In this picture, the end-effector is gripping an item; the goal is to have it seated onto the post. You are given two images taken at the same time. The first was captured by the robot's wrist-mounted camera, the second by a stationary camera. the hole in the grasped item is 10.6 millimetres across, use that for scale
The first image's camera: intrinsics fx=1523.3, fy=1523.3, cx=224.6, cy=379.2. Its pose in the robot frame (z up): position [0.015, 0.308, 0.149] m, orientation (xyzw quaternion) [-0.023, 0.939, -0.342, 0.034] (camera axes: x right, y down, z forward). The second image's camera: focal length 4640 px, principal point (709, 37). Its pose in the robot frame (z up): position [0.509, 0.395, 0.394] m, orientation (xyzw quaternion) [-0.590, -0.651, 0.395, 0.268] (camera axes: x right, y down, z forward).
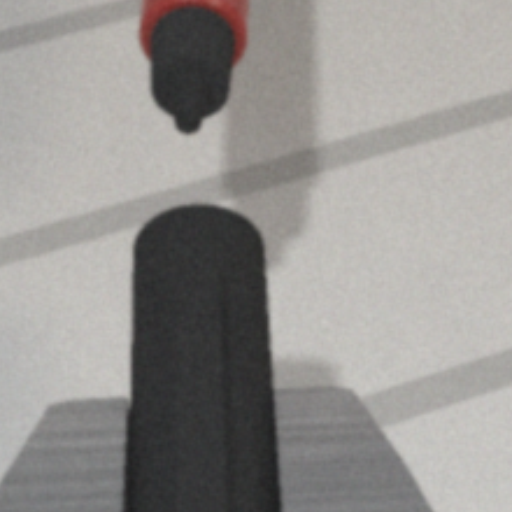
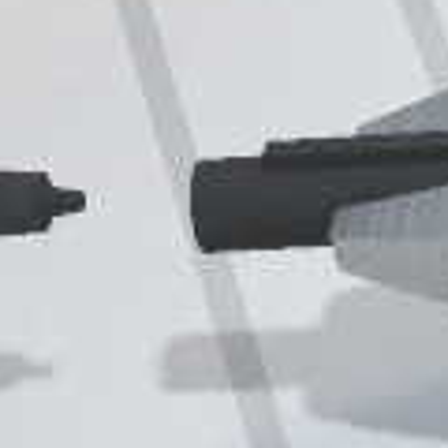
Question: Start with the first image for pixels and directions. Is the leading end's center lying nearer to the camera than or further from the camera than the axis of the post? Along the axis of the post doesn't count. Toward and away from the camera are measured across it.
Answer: Further
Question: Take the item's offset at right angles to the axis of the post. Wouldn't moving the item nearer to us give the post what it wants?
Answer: Yes
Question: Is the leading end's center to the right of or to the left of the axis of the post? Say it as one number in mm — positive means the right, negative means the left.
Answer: 1.7
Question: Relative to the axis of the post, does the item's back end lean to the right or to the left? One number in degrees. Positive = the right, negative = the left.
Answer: 3
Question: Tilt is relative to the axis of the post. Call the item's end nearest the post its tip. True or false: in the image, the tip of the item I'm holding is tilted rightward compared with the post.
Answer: False
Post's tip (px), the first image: (187, 124)
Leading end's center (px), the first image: (198, 250)
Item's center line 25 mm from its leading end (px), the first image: (203, 460)
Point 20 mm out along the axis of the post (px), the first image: (179, 267)
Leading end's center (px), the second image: (200, 206)
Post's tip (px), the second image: (82, 201)
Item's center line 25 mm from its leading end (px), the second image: (385, 195)
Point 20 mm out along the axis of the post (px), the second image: (228, 197)
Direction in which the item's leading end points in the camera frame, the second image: [-0.99, 0.06, 0.12]
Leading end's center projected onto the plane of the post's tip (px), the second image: (88, 209)
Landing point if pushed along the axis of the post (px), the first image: (204, 142)
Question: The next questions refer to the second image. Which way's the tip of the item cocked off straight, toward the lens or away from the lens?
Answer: Toward
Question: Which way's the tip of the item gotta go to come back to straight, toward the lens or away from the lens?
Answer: Away
